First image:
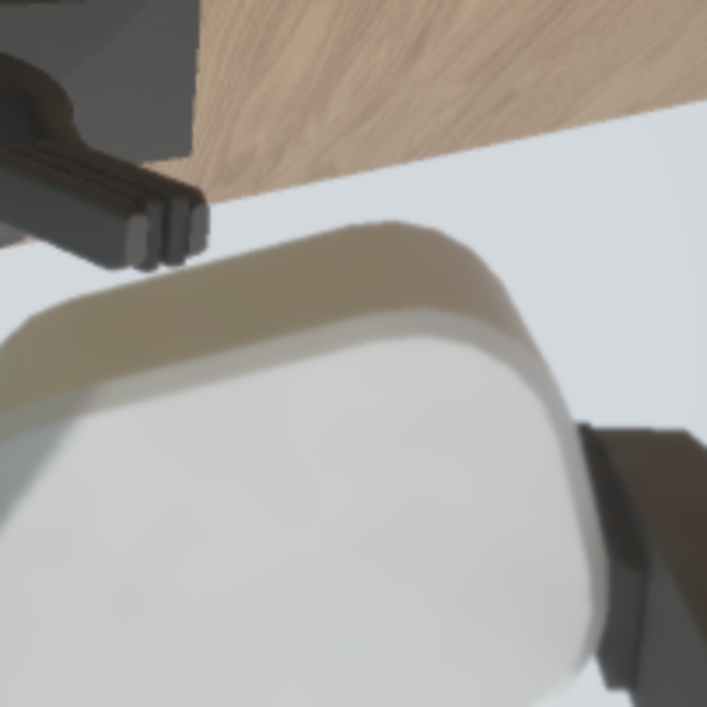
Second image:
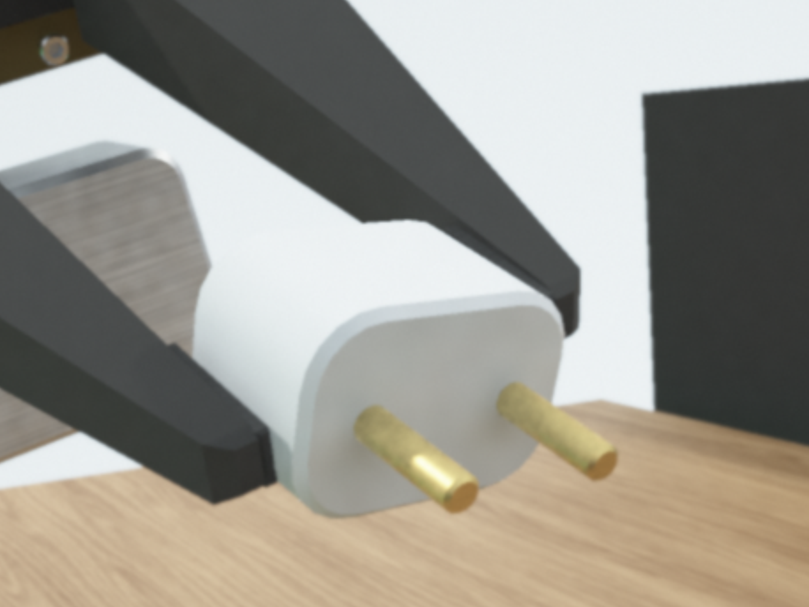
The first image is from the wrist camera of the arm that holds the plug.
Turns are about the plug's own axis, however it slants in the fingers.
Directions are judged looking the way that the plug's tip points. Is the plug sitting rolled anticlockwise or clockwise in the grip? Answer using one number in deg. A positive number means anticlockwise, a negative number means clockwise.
16
